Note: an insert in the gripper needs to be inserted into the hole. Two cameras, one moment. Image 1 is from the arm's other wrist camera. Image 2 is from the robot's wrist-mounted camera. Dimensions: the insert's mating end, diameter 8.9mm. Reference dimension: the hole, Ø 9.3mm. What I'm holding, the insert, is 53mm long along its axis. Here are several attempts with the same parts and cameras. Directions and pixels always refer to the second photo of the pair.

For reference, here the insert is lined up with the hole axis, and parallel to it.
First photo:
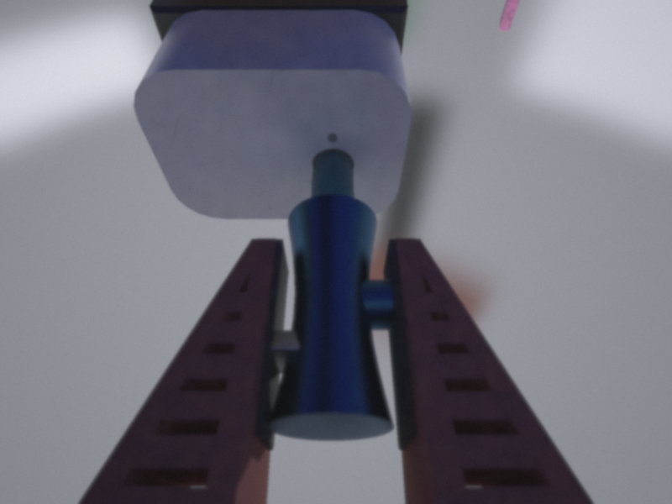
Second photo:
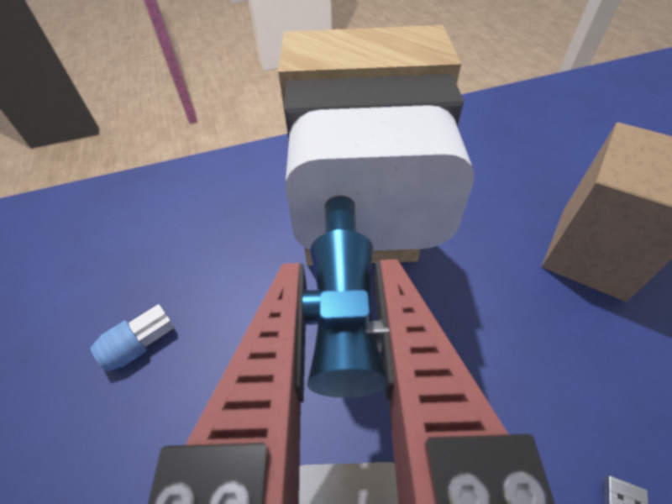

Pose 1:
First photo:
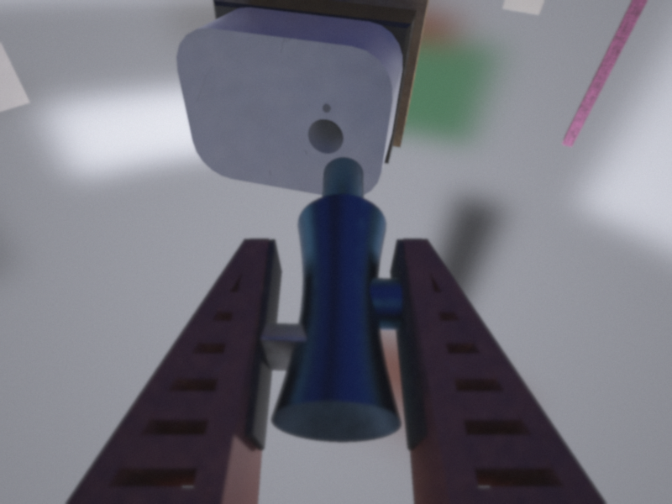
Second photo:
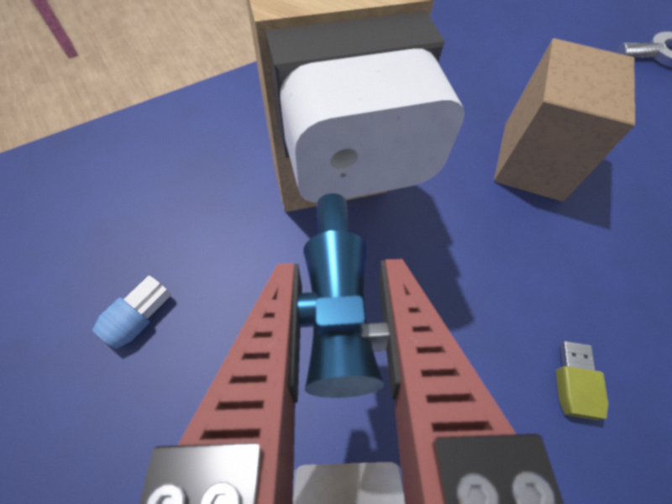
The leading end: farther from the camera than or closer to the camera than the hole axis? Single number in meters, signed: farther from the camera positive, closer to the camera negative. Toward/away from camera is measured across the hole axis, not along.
-0.0018
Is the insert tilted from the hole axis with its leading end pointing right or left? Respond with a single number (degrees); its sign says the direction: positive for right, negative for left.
9.5
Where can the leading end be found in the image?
(331, 202)
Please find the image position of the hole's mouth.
(344, 159)
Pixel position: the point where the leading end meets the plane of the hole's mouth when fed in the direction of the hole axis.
(319, 163)

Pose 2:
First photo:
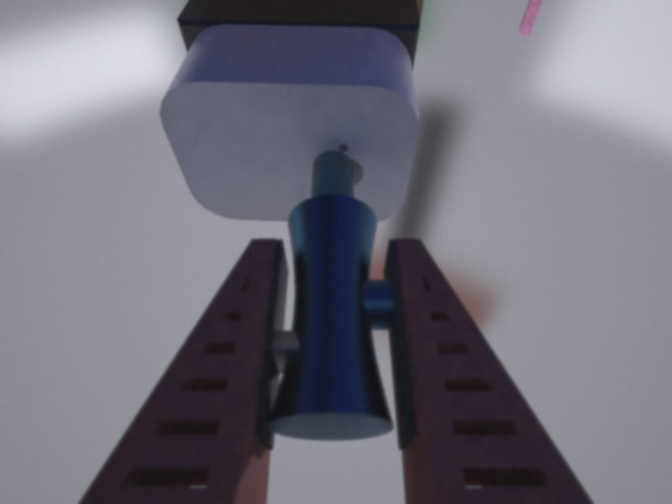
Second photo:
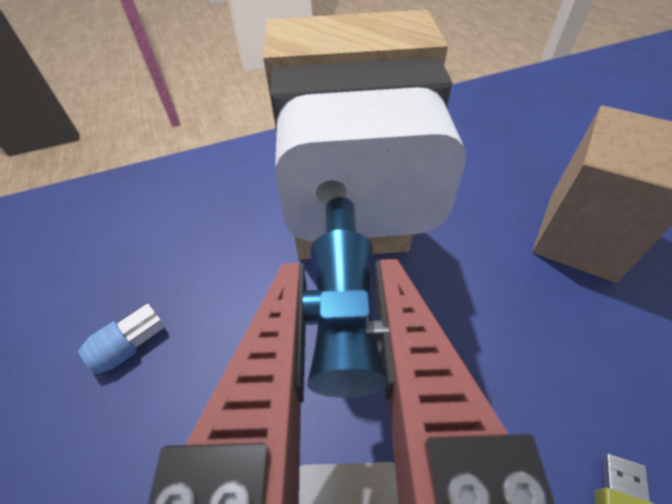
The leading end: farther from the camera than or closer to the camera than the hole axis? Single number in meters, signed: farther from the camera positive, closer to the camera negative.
0.0042
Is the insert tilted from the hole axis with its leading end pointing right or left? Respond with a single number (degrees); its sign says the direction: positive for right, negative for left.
2.6
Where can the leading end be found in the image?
(339, 207)
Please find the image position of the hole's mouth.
(331, 192)
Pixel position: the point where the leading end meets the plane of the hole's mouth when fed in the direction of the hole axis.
(339, 201)

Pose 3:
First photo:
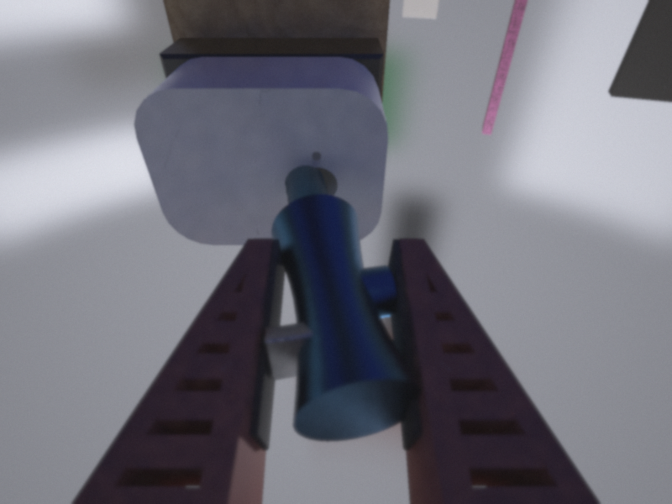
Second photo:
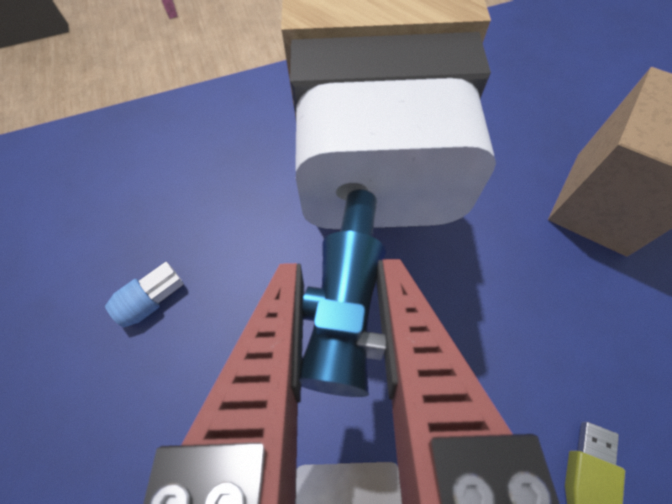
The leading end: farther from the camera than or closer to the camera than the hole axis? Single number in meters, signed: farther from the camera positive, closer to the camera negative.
0.0019
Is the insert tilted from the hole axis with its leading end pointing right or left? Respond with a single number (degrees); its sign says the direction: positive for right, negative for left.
10.8
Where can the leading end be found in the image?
(362, 198)
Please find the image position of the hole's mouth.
(351, 192)
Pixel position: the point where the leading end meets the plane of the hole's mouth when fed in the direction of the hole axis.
(361, 194)

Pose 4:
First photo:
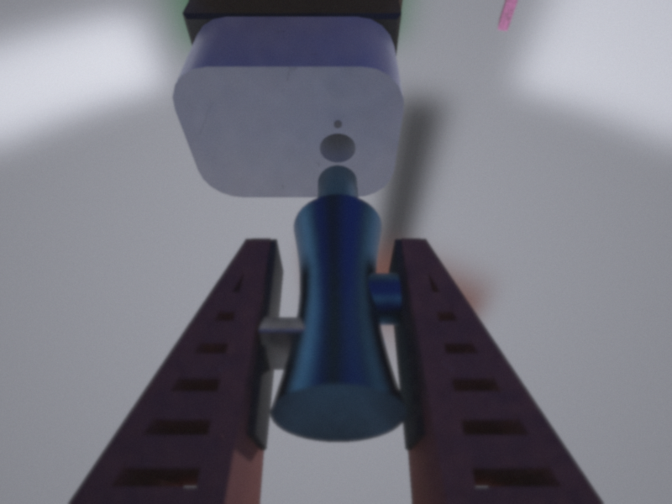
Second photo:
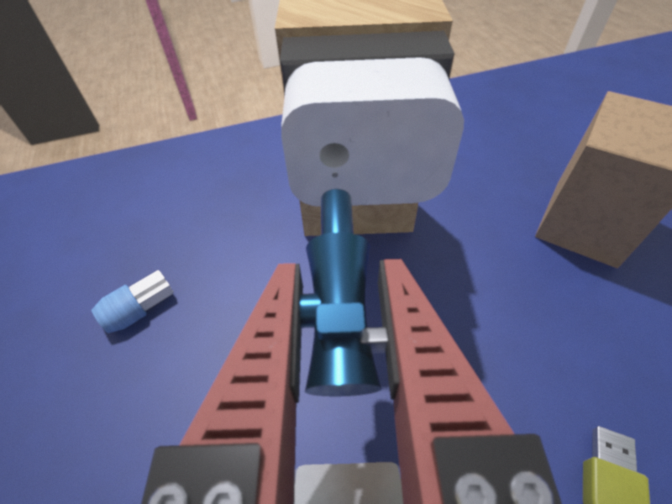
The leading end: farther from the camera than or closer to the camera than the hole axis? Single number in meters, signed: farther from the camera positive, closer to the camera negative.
0.0032
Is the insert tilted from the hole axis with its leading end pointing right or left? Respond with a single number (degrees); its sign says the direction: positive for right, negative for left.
-0.1
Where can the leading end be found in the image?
(336, 197)
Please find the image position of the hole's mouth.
(334, 155)
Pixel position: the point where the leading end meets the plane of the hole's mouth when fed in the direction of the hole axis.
(334, 164)
